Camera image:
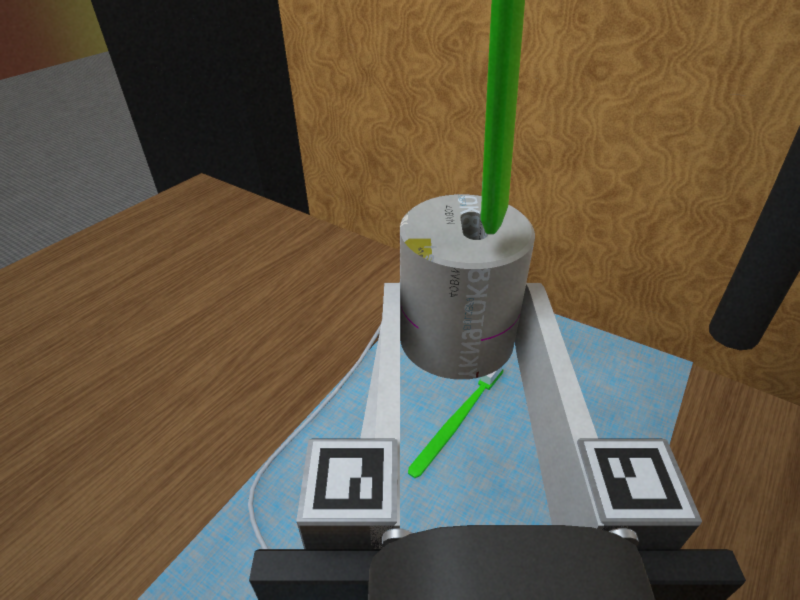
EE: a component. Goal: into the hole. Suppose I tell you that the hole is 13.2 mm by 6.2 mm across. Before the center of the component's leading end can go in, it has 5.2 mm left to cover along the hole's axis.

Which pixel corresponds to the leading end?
[493, 228]
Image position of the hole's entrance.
[473, 225]
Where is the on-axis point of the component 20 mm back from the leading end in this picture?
[499, 142]
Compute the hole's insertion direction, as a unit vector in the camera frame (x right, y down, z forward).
[0.00, 0.77, 0.64]
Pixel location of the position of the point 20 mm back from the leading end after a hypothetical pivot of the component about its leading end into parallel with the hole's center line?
[504, 145]
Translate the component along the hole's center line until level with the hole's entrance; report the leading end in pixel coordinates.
[491, 247]
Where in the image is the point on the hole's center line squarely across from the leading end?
[475, 207]
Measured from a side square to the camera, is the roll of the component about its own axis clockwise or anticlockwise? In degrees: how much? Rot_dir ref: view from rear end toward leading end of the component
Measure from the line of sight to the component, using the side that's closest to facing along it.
17° clockwise
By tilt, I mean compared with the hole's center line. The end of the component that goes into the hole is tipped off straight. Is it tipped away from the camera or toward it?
toward
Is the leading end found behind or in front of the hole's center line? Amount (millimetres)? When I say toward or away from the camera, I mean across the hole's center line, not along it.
8.9 mm in front
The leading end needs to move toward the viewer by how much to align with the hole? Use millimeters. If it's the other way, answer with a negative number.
-8.9
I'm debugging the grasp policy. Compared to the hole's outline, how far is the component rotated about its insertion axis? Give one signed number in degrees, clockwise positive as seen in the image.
26°
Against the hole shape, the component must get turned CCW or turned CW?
CCW
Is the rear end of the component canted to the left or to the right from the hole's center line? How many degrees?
3° left
